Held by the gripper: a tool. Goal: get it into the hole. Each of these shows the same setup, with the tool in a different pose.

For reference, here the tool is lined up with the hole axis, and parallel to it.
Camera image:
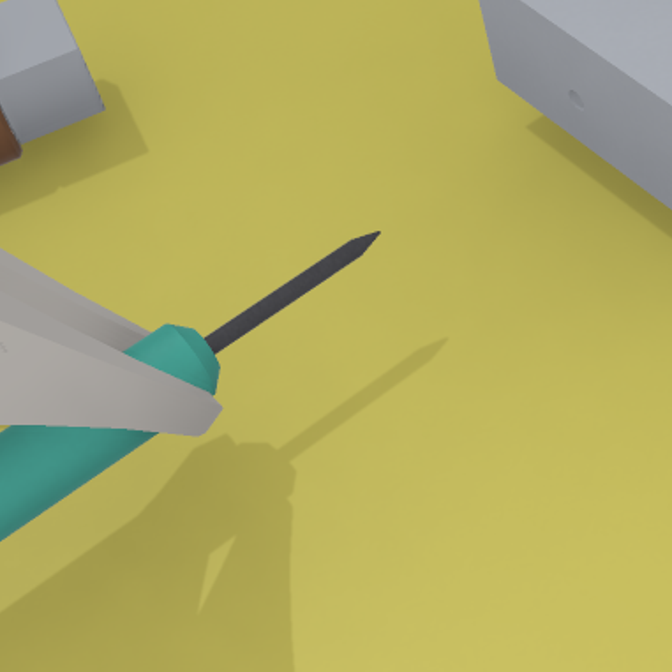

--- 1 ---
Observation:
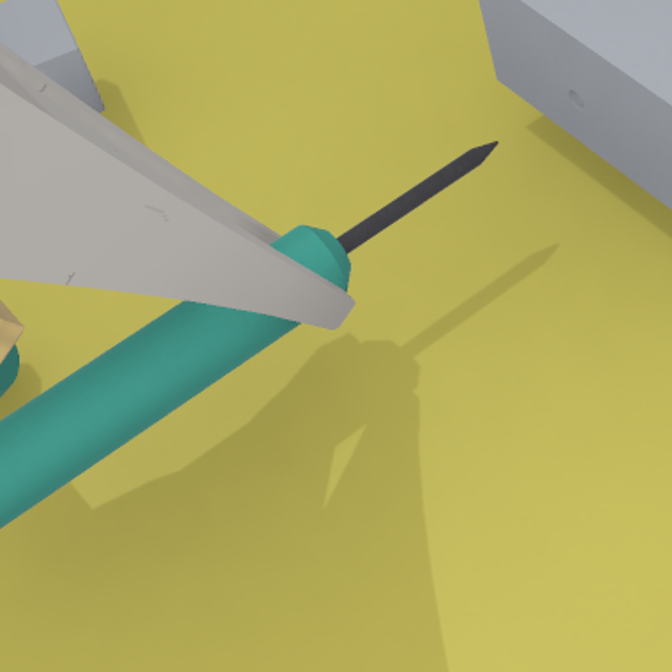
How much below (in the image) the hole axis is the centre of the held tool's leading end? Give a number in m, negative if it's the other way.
-0.0011
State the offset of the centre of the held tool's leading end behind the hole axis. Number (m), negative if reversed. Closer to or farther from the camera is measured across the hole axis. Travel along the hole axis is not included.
+0.0014
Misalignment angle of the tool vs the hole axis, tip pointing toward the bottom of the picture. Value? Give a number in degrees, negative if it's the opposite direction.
0.0
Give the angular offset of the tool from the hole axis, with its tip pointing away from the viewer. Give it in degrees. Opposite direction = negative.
0.0

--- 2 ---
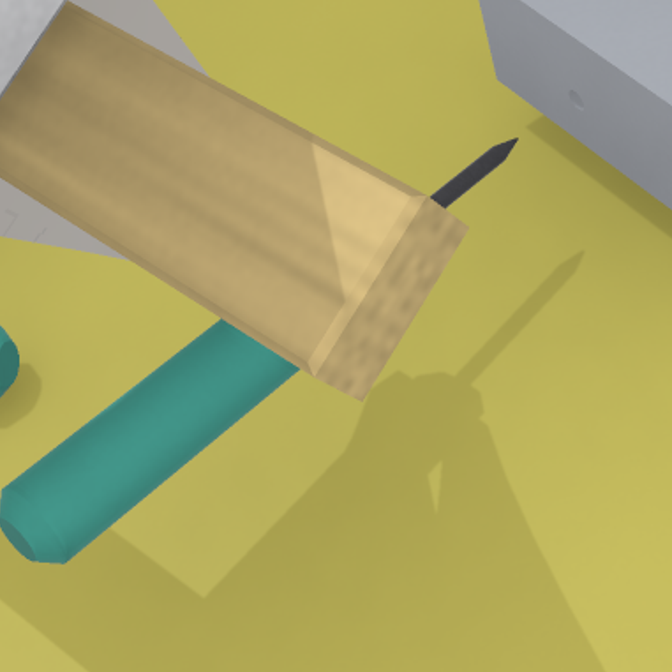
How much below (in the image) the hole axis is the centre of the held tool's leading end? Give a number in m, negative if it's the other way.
-0.0001
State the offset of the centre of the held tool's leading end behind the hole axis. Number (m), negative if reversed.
-0.0013
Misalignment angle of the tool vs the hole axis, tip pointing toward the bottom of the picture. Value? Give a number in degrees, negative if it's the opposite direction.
-4.1
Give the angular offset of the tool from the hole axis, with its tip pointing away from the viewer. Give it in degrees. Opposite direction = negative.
+10.8

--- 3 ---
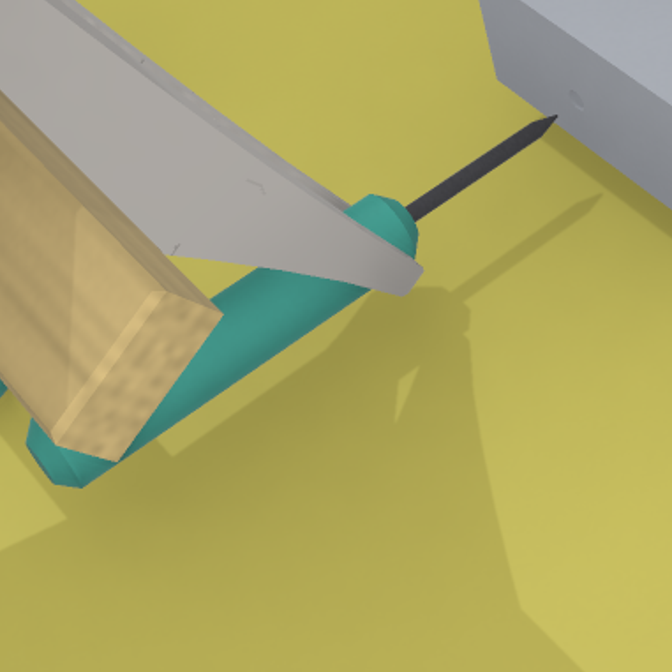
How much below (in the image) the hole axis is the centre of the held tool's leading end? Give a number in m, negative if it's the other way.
+0.0003
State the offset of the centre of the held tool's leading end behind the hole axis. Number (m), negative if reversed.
+0.0046
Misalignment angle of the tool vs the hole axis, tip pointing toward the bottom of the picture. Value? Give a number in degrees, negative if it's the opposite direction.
0.0
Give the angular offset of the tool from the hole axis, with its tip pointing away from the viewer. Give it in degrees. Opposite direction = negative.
+0.3

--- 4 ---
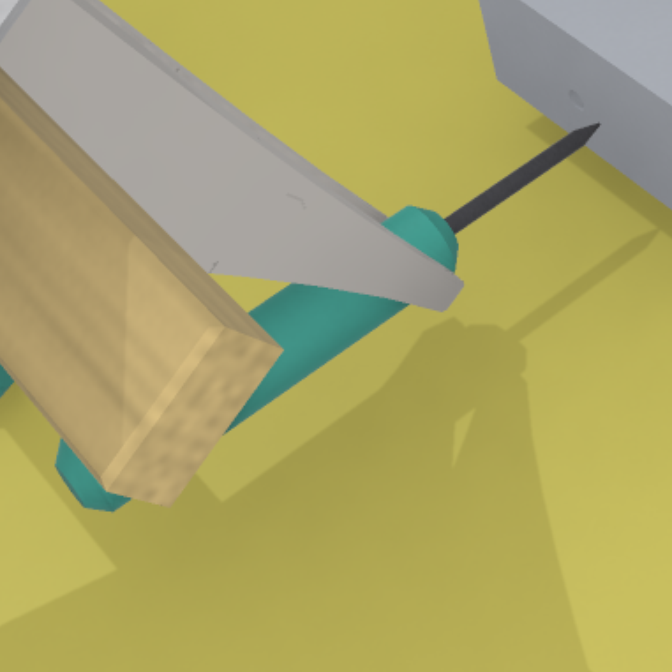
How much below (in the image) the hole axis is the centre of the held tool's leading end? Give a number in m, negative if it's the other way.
+0.0040
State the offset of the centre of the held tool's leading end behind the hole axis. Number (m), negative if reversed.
-0.0036
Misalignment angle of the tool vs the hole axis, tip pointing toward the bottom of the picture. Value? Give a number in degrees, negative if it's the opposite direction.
-0.1
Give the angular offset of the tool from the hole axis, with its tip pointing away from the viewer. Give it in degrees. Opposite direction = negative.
0.0

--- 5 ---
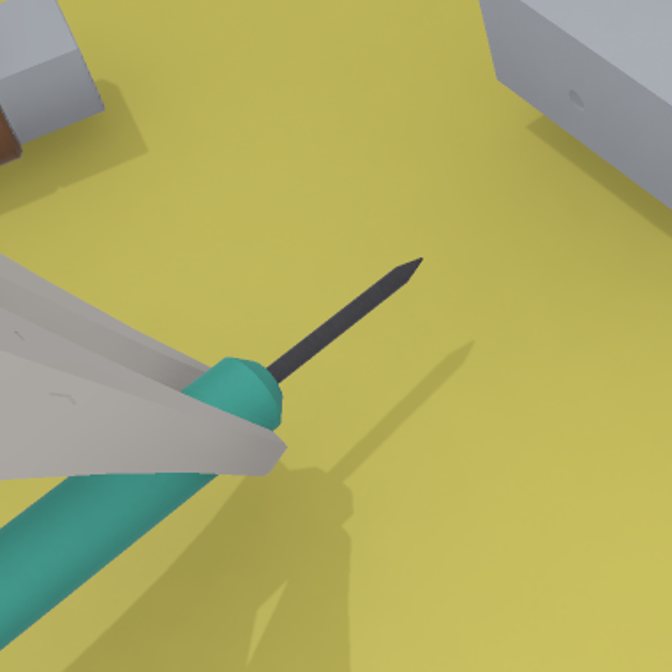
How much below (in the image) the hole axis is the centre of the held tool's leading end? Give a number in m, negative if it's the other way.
+0.0053
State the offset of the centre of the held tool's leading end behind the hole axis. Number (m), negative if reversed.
-0.0002
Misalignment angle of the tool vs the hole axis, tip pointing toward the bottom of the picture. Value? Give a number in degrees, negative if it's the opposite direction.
-3.1
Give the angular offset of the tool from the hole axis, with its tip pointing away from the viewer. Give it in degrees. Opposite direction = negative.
+8.9

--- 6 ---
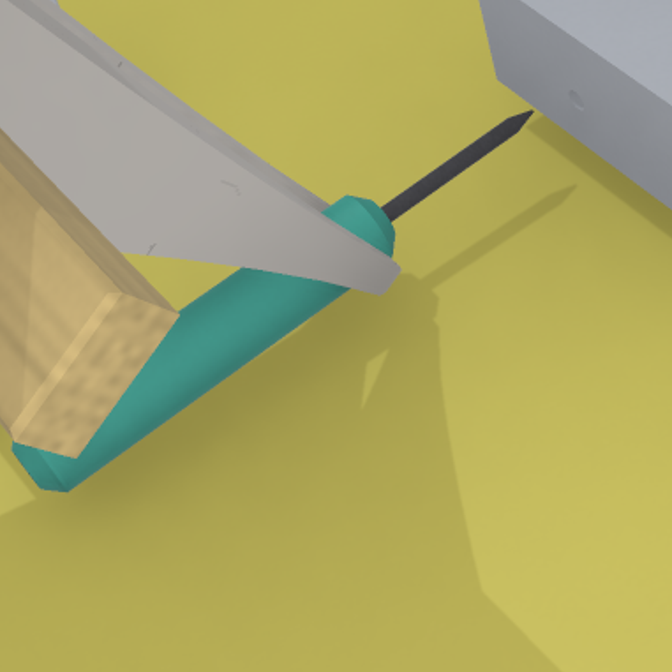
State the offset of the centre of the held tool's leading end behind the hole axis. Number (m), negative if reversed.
+0.0072
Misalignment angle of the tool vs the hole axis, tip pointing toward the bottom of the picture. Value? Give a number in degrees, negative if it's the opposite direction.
-1.5
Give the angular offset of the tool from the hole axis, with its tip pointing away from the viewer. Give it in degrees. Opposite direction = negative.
-2.5

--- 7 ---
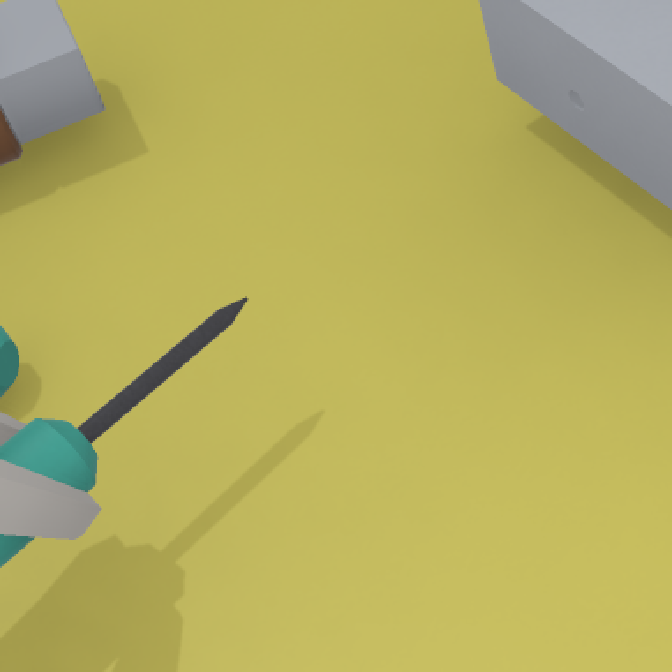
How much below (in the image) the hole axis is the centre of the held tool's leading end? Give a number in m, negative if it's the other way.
-0.0021
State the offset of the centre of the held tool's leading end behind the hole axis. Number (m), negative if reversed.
+0.0010
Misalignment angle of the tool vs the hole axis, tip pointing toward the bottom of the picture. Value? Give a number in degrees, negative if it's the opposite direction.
-6.4
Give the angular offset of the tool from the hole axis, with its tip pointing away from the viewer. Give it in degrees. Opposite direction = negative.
+7.0
